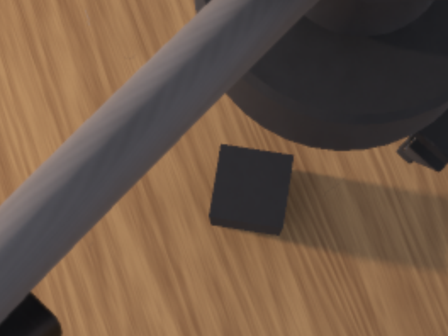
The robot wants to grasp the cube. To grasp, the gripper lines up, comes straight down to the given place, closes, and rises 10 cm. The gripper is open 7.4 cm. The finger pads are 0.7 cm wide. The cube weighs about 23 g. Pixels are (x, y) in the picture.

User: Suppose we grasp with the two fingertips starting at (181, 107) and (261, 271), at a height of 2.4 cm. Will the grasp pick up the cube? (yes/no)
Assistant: no
